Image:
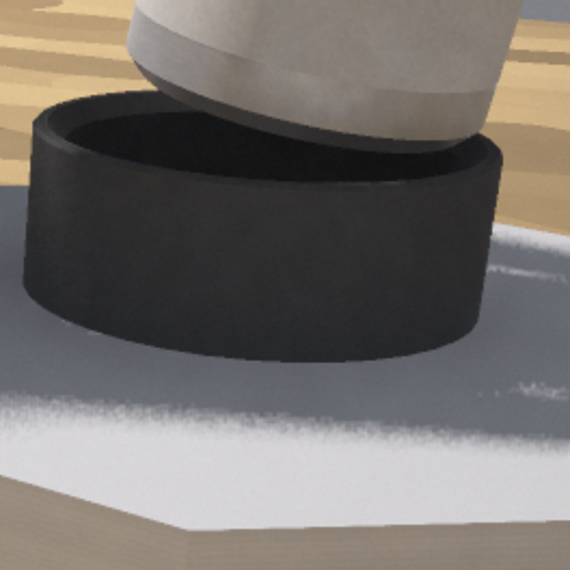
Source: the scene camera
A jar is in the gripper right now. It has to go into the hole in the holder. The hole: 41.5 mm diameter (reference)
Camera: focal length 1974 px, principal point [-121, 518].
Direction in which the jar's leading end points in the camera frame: [-0.17, 0.88, 0.45]
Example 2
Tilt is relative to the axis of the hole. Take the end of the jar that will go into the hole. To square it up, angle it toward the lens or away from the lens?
Toward the lens
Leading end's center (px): [298, 99]
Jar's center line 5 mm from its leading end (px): [310, 53]
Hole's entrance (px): [264, 132]
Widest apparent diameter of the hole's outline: 402 px
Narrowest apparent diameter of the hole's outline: 79 px
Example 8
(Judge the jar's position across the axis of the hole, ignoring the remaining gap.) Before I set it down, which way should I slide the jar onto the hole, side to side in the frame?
Left
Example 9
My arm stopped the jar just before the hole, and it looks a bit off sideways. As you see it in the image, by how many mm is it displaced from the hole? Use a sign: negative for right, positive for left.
-3.2 mm
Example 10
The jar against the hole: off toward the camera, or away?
away
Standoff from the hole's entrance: 2.8 mm
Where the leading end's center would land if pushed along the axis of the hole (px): [295, 125]
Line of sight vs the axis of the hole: 79°
